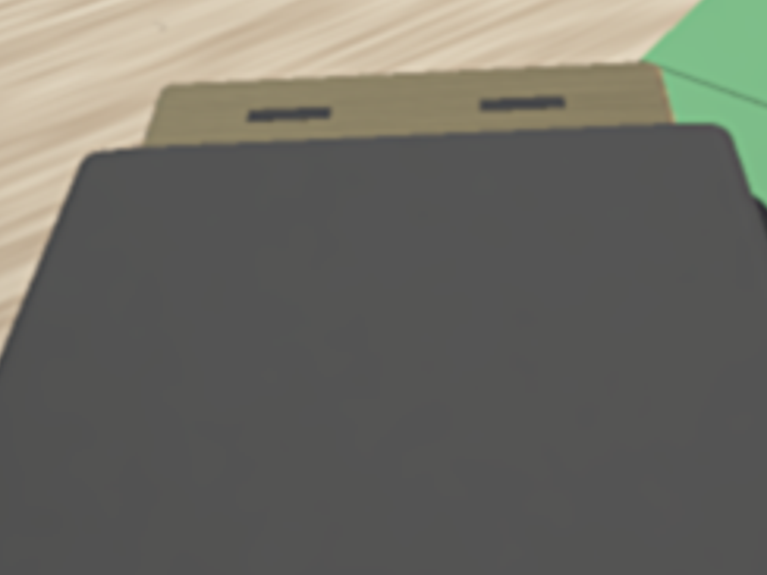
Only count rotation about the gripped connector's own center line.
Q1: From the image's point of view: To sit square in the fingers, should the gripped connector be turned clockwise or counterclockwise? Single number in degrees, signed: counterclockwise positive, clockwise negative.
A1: -4
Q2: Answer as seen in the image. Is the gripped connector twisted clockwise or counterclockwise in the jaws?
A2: counterclockwise
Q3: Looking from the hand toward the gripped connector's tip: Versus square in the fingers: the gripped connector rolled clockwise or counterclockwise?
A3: counterclockwise
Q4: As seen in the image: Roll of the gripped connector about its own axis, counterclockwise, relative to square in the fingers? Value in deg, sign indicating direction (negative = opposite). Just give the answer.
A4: 4
